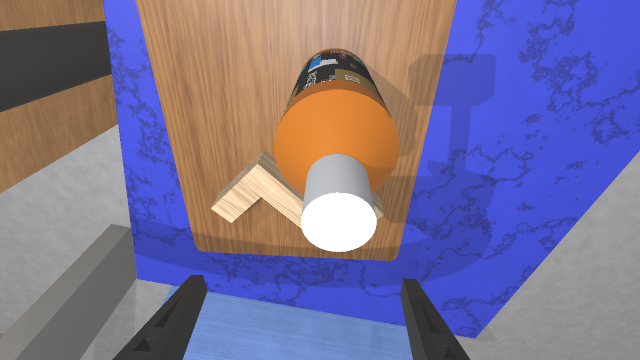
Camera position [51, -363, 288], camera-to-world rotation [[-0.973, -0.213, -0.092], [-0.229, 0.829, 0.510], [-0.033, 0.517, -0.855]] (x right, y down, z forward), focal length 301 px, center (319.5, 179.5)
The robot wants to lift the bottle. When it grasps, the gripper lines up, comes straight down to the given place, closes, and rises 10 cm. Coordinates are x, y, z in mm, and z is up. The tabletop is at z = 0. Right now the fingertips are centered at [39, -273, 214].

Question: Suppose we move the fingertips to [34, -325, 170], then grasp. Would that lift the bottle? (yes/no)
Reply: no

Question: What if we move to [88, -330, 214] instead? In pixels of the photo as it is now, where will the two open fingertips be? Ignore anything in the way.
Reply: [21, 107] and [297, 106]

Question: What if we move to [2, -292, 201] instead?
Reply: [315, 241] and [506, 244]

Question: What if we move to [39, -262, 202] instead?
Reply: [214, 278] and [386, 281]

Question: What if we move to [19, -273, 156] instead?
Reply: [279, 203] and [414, 204]

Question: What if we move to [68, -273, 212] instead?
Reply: [124, 264] and [321, 267]

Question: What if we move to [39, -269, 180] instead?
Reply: [230, 230] and [383, 232]
